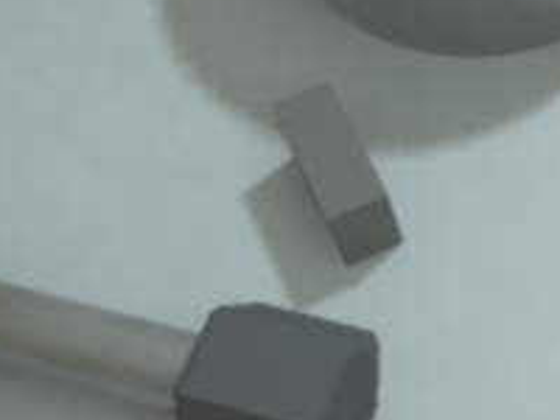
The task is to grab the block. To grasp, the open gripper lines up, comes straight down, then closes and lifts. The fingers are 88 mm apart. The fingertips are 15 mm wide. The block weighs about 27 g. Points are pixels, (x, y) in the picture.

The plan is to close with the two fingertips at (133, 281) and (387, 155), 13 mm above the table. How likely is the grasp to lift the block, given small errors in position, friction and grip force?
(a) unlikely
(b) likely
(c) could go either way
b
